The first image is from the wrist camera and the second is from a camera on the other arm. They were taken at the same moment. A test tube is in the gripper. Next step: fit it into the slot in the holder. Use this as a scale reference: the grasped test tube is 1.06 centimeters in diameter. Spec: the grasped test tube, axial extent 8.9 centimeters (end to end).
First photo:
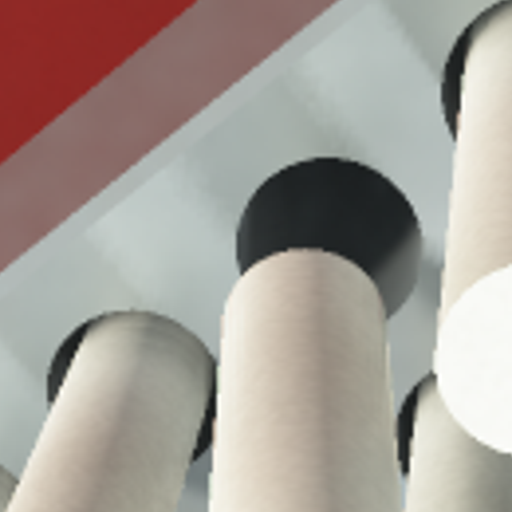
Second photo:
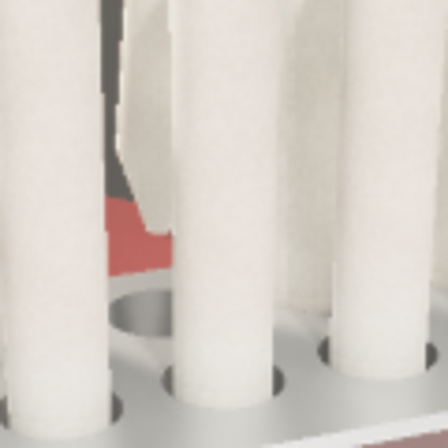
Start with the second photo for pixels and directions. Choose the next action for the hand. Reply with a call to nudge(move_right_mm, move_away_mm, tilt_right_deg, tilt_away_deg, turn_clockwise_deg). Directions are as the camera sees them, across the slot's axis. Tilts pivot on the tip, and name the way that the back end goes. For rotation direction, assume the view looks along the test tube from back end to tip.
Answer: nudge(0.4, -1.7, -5, 2, 0)
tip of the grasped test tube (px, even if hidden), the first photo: (304, 275)
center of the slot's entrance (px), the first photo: (329, 249)
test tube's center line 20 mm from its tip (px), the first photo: (305, 392)
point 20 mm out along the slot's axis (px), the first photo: (305, 354)
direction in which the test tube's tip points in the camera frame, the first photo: [0.02, -0.52, 0.85]
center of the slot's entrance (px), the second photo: (162, 312)
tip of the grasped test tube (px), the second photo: (158, 228)
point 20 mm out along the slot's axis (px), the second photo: (160, 147)
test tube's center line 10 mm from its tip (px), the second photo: (164, 146)
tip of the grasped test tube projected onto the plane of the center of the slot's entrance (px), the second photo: (159, 306)
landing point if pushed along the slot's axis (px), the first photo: (315, 229)
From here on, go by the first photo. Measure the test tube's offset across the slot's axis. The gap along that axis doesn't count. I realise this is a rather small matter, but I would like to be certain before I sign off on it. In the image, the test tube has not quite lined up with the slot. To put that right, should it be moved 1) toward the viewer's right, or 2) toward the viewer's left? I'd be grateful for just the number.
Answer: 1
